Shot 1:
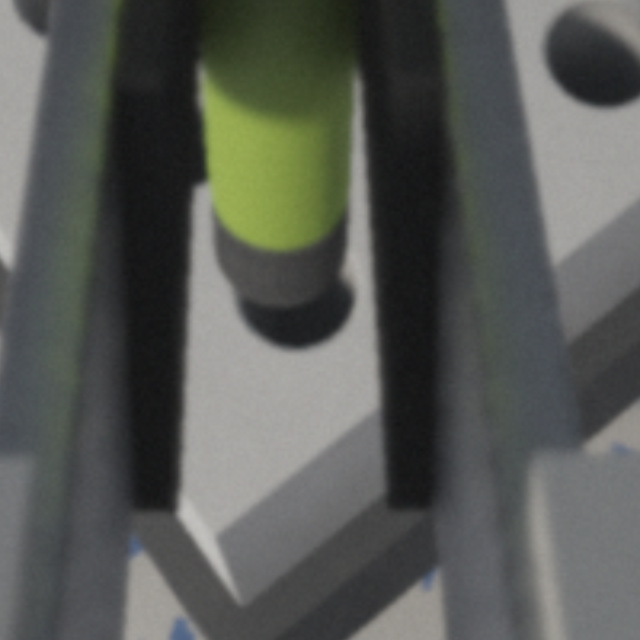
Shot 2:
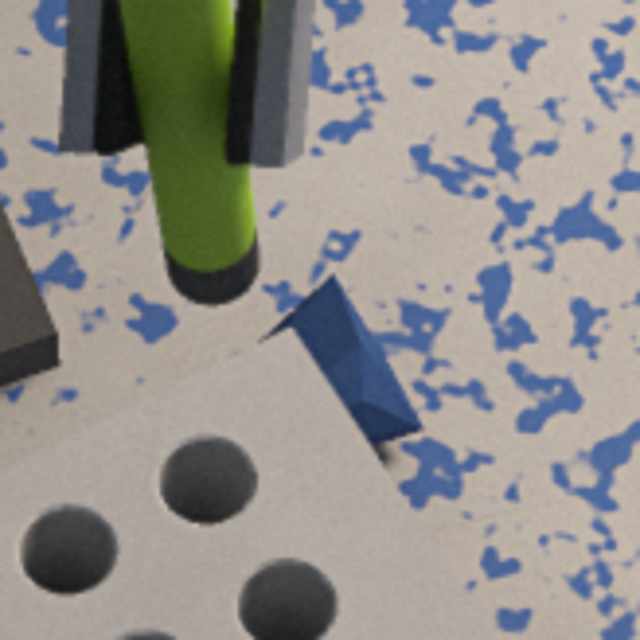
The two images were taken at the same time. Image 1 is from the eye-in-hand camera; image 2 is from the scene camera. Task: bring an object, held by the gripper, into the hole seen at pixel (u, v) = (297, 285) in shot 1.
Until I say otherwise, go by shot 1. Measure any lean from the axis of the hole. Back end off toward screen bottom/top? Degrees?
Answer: Toward screen top, 9°

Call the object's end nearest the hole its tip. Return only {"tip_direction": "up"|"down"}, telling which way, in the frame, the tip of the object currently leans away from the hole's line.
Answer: {"tip_direction": "down"}

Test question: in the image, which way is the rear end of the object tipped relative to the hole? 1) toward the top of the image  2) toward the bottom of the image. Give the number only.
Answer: 1

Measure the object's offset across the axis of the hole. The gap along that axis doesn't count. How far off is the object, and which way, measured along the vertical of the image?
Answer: 6 mm toward the bottom

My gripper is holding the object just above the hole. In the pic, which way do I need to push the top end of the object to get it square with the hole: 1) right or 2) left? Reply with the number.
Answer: 2

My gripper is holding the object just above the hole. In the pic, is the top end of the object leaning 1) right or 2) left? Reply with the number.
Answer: 1
